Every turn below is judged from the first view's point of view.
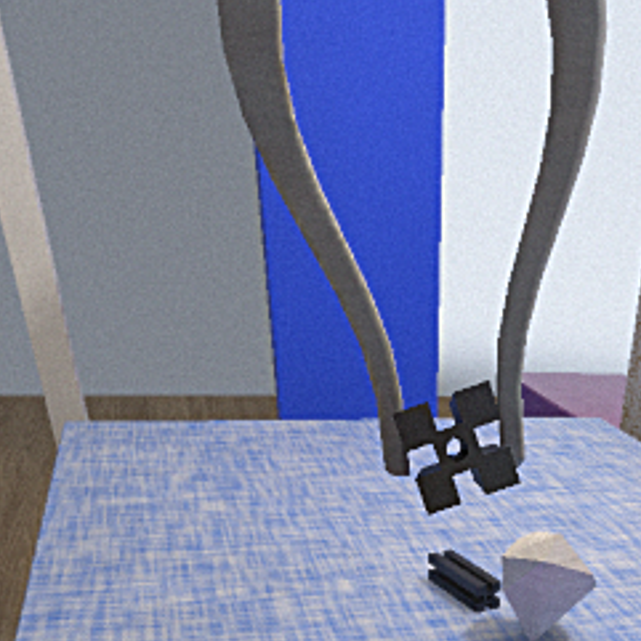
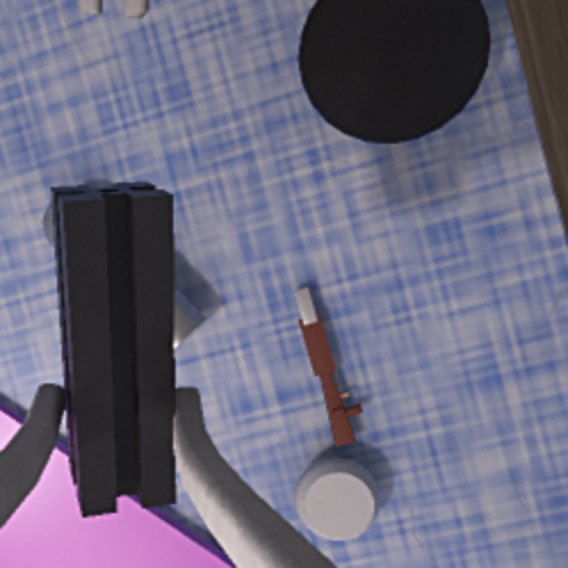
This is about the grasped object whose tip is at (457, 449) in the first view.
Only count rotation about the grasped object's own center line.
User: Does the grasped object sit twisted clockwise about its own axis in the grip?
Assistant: no
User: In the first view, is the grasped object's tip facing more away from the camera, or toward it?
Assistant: toward
